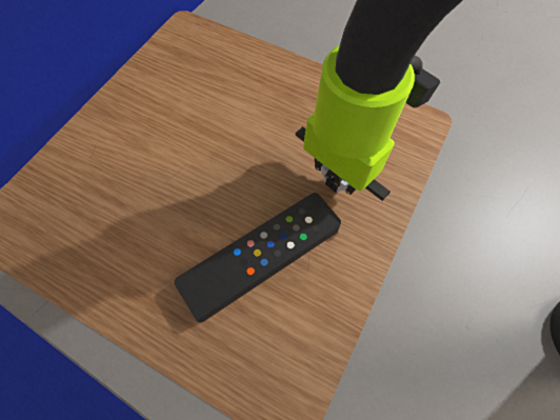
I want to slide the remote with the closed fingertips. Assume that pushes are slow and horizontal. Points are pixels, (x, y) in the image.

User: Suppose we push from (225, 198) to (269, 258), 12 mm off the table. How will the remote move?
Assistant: It slides, and turns clockwise by about 15° (seen from above).
